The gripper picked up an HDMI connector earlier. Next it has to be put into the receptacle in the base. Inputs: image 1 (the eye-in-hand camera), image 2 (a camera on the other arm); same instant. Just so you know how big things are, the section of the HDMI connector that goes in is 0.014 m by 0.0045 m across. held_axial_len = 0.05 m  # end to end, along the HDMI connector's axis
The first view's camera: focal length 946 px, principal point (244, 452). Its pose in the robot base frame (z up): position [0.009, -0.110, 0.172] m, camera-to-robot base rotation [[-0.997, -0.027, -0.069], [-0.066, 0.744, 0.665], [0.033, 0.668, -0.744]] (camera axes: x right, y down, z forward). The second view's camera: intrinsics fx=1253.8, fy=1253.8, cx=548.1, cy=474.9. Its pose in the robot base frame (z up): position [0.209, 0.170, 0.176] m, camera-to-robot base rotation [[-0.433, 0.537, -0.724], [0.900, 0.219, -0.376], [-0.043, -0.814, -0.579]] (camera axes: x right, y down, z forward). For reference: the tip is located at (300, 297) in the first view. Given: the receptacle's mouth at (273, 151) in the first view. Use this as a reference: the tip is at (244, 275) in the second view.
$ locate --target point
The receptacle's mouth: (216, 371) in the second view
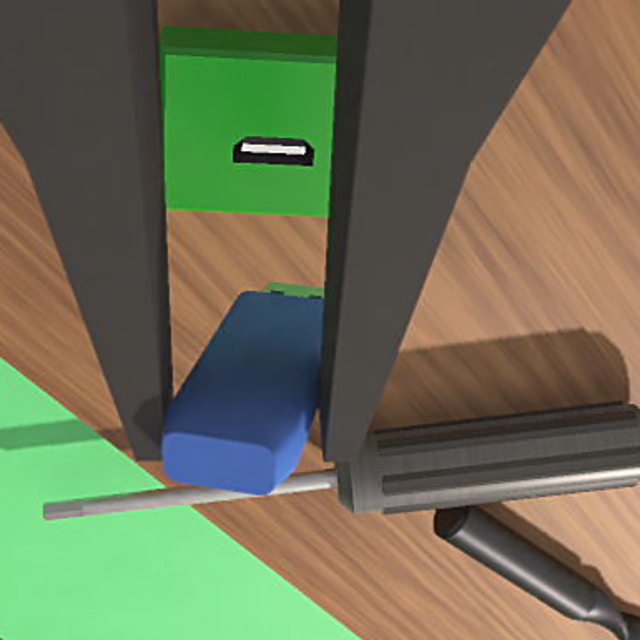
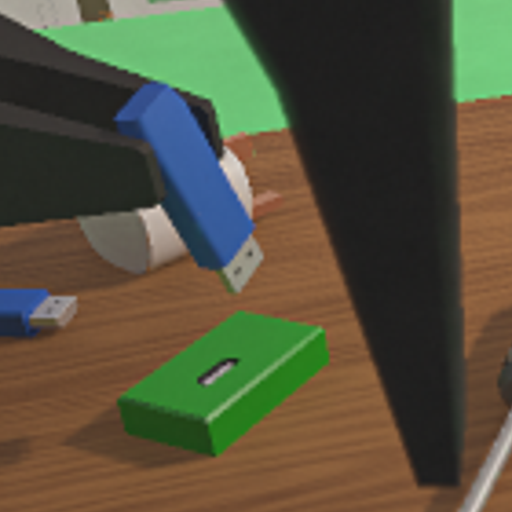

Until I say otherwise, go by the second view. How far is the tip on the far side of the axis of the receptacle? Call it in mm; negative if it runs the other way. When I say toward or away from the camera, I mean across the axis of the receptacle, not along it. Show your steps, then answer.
The second view: tip at (244, 275), receptacle at (216, 371)
The first view: tip at (300, 297), receptacle at (273, 151)
Let g be the gap along the axis, d the offset away from the second view's camera, and s the offset to the right in the second view
s ≈ 11.7 mm
In the second view it looks 21.7 mm out along the axis: 0.88 g + 0.48 d - 0.01 s = 21.7
In the first view it looks 1.3 mm across the axis (right is positive): 0.86 d + 0.51 s = 1.3
Solving: g = 27.8 mm, d = -5.4 mm
=> -5.4

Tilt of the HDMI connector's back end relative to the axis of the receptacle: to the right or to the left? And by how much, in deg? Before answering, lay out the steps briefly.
Tip at (244, 275)
50 mm back along its center line: (141, 102)
If it were straight, that would be at (203, 74)
The difference has a component of 66.3 px to the left
At about 4.63 px/mm, that's 66.3 / 4.63 = 14.3 mm
Its back end leans asin(14.3 / 50) = 17° that way, so its tip points to the right
=> 17° left

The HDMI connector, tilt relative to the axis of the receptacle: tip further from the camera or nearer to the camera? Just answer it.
further

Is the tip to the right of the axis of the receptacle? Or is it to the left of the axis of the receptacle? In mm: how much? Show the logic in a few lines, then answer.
Tip at (244, 275), receptacle at (216, 371)
Gap along the axis ≈ 28.0 mm
Pushed straight in, it lands at (264, 372)
Its miss has a component of 45.9 px to the right
Scale that way ≈ 3.92 px/mm
Offset = 45.9 / 3.92 = 11.7 mm
=> 11.7 mm right
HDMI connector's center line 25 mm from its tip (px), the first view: (266, 367)
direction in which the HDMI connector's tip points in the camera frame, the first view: [0.25, -0.53, 0.81]
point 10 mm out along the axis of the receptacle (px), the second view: (209, 337)
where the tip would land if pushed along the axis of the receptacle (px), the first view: (289, 215)

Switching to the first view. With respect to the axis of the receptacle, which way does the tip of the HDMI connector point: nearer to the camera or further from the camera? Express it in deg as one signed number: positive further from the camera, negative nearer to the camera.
11

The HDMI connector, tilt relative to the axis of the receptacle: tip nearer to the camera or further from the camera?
further

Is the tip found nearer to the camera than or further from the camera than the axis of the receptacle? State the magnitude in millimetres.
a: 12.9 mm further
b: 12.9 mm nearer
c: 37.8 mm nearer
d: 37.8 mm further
a

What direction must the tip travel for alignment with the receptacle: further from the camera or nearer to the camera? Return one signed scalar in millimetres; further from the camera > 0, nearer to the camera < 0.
-12.9
